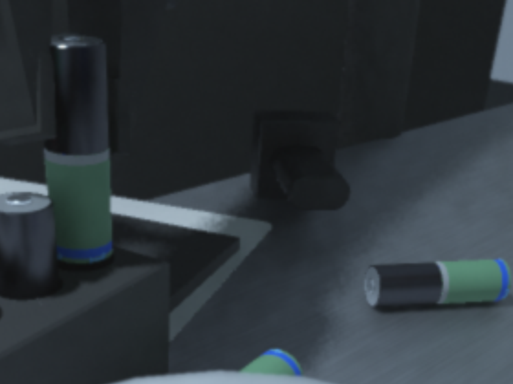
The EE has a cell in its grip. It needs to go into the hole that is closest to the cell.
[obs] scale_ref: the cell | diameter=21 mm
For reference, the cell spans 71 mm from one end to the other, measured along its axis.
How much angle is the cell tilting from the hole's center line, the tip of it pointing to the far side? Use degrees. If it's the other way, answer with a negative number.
0.0

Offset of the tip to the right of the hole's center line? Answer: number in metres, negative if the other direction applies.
0.000

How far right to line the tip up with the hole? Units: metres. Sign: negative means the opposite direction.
0.000

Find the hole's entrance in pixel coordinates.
[81, 258]

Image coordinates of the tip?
[82, 252]

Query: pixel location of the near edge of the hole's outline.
[82, 271]

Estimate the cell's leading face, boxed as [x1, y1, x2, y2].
[51, 241, 112, 264]

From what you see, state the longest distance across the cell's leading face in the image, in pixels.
60

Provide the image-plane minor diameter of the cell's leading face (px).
23

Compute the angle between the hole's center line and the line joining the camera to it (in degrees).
67.0

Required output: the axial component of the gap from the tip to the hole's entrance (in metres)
0.002

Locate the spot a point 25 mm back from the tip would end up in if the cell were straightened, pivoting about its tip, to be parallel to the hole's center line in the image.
[78, 183]

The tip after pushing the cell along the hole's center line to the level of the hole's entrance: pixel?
[82, 258]
